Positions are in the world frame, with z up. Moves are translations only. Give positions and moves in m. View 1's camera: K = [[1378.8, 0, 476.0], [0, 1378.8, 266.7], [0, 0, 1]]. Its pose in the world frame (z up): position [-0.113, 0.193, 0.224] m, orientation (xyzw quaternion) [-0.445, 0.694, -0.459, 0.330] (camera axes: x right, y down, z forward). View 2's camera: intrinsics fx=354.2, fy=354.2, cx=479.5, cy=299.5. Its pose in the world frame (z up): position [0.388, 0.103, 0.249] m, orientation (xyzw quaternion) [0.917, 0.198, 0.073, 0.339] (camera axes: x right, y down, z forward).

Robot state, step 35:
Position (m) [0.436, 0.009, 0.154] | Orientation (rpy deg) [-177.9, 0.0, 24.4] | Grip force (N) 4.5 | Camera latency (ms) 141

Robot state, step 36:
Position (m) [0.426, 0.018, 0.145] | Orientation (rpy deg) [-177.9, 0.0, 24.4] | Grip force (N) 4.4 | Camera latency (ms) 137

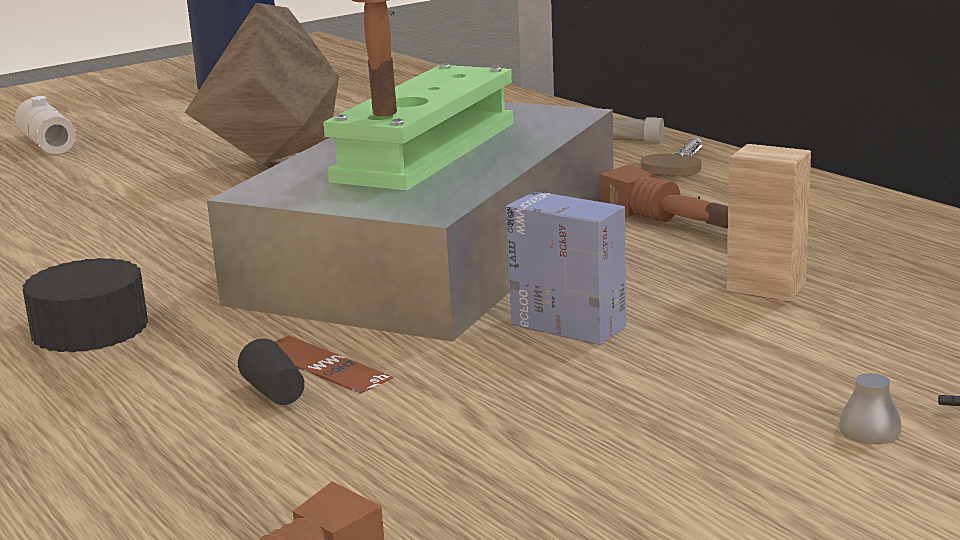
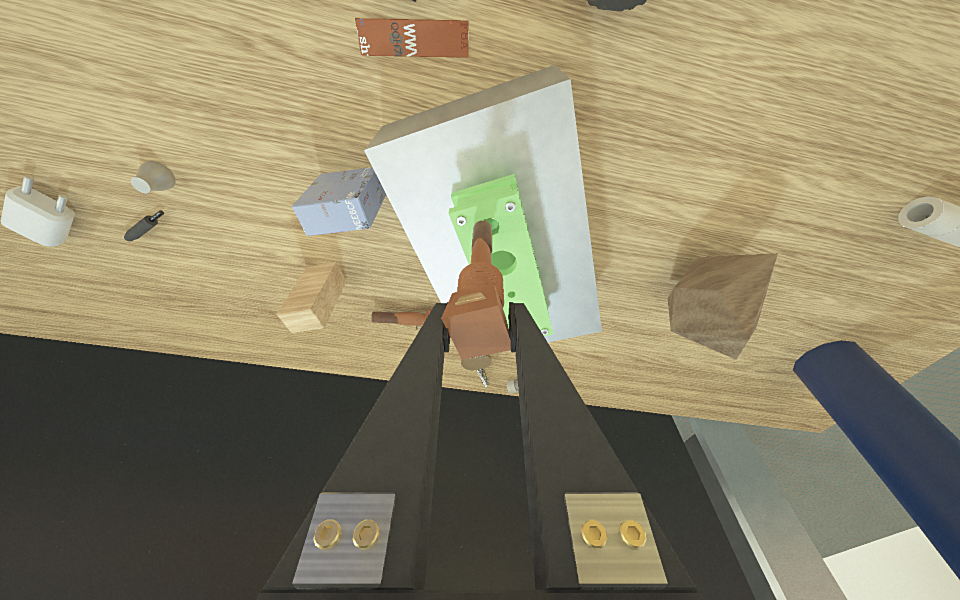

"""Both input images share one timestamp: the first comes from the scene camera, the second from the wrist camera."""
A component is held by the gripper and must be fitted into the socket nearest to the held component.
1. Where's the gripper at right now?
[0.426, 0.018, 0.145]
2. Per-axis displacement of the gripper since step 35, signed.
[-0.010, 0.009, -0.009]
